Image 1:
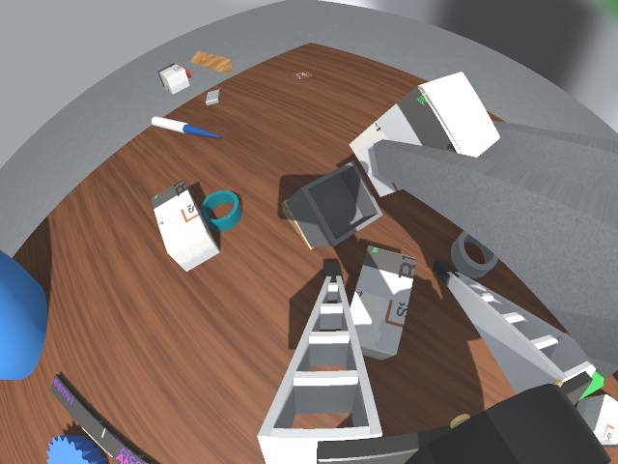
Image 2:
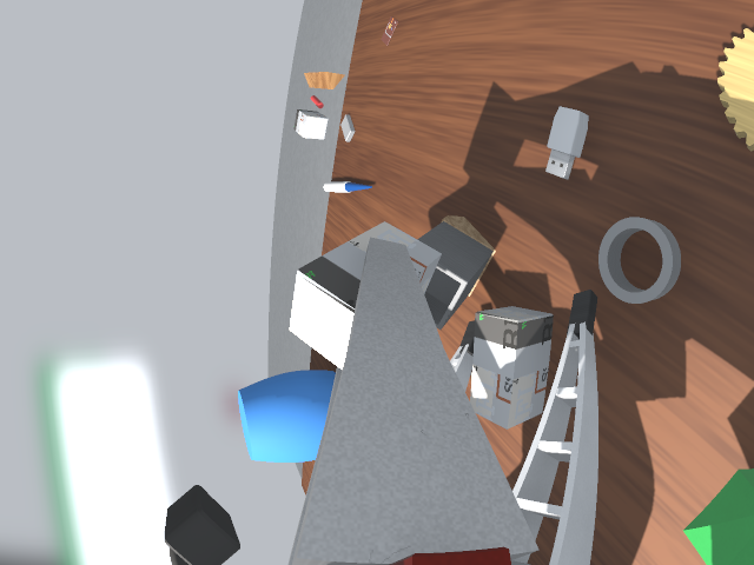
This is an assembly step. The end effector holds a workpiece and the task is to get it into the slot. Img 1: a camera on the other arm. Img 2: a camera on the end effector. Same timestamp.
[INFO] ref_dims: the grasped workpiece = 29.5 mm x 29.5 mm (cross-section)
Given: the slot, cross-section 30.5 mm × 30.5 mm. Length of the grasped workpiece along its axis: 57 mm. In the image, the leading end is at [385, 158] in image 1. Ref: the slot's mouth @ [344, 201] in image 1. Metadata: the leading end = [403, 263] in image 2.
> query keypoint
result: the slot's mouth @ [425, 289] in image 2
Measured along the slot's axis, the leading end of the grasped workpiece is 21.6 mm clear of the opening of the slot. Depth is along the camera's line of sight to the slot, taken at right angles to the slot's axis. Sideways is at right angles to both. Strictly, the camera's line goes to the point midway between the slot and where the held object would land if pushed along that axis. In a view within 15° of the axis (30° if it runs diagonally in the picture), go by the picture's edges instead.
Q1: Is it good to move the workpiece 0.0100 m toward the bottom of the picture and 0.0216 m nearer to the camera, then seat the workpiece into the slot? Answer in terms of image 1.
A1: Yes. It's already straight, so go ahead.
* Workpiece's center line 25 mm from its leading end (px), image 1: [413, 142]
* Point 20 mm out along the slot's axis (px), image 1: [360, 194]
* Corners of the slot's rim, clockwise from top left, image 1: [307, 189], [352, 166], [378, 213], [335, 239]
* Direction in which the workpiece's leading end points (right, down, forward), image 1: [-0.26, 0.06, 0.96]
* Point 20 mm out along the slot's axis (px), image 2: [407, 307]
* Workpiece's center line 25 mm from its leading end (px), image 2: [373, 286]
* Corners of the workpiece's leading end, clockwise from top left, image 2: [386, 223], [440, 253], [419, 301], [371, 271]
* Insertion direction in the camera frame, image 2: [0.54, -0.41, 0.74]
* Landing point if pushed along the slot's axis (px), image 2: [424, 247]
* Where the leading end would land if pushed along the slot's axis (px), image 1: [366, 170]

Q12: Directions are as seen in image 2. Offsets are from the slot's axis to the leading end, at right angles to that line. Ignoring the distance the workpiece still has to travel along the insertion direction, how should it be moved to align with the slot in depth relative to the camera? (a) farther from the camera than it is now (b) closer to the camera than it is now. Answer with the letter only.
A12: a

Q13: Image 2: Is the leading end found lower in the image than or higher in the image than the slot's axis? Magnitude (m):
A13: 0.0166 m higher

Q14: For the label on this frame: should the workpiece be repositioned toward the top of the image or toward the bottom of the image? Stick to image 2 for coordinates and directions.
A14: Bottom
